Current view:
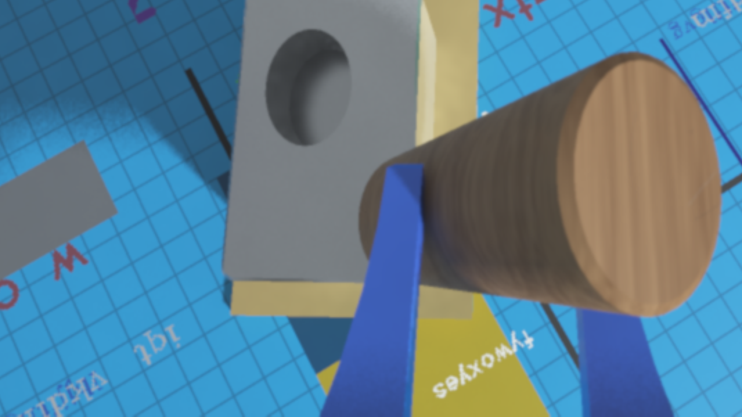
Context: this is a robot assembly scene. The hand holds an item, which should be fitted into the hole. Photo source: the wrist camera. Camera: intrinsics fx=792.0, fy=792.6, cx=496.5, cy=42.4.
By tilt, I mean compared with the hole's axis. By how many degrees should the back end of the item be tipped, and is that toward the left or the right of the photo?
20°, toward the left.

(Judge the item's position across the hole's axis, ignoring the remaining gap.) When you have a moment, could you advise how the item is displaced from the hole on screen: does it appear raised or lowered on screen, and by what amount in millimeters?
Lowered, 29 mm

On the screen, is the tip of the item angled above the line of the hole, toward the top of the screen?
No

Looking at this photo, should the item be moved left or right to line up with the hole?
It should be moved left.

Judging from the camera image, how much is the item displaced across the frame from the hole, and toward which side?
22 mm toward the right

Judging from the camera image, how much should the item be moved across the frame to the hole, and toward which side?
22 mm toward the left
